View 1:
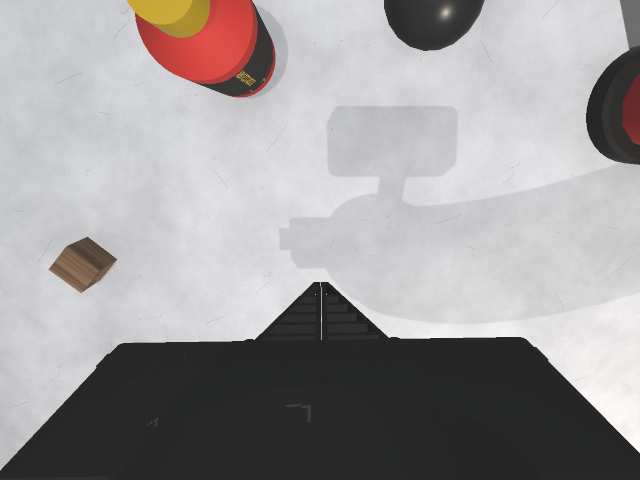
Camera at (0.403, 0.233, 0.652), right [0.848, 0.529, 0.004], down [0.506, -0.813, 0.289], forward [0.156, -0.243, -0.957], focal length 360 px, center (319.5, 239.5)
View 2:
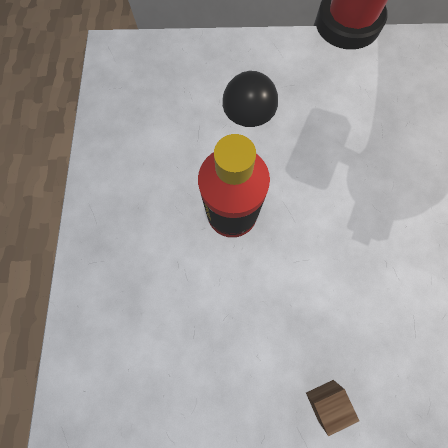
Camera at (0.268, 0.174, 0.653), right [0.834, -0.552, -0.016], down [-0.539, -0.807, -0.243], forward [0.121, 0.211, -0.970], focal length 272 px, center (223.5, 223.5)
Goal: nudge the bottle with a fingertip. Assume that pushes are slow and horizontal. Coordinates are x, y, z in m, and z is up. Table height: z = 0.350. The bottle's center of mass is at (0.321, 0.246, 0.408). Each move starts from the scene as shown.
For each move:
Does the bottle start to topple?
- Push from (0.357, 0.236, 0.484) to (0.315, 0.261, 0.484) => Yes
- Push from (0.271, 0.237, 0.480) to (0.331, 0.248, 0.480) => Yes
